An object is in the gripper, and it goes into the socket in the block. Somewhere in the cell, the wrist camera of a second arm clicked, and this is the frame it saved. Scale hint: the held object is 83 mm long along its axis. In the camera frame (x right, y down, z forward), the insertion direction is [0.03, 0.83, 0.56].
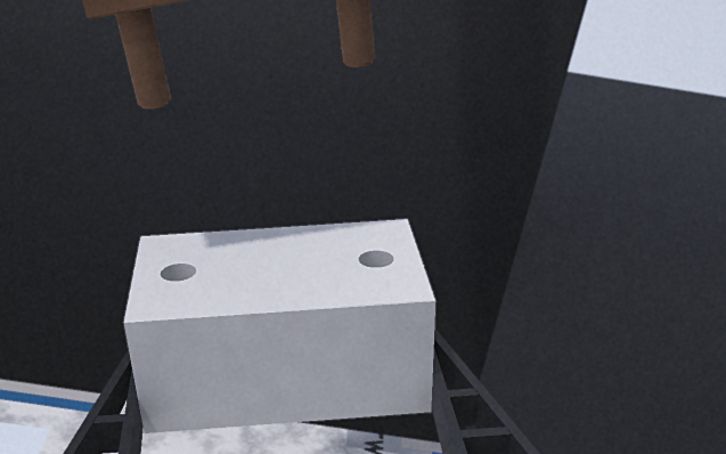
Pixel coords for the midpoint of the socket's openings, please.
[277, 265]
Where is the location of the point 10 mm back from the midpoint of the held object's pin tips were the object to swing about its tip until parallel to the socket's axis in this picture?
[254, 20]
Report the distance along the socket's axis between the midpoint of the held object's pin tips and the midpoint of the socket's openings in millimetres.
29.0 mm
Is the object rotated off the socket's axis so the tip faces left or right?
right
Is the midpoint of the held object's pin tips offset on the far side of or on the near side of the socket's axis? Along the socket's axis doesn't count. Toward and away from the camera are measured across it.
far side
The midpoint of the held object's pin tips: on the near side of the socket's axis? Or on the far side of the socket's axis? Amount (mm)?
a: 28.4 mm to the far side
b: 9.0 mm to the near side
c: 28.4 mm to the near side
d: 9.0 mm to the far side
d
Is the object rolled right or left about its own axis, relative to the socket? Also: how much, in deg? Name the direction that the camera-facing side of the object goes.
9 degrees right
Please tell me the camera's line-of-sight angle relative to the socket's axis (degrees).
61
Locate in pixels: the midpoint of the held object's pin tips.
[258, 83]
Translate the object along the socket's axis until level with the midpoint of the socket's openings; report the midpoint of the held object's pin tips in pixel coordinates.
[270, 241]
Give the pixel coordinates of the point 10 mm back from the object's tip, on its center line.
[248, 20]
